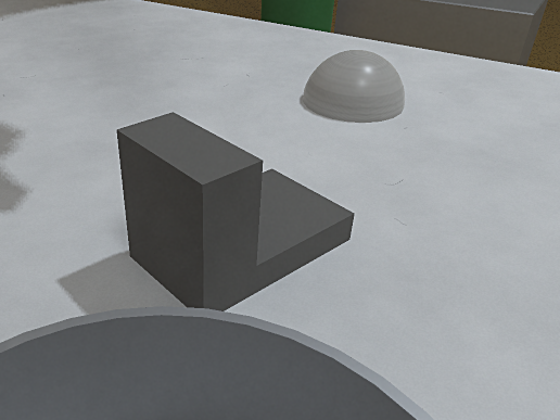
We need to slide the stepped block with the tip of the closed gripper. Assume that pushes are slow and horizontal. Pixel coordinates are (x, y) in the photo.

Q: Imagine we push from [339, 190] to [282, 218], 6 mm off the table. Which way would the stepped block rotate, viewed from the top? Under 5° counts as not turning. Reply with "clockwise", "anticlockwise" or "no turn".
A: no turn

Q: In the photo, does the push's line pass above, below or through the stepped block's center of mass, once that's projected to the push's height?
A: Through it
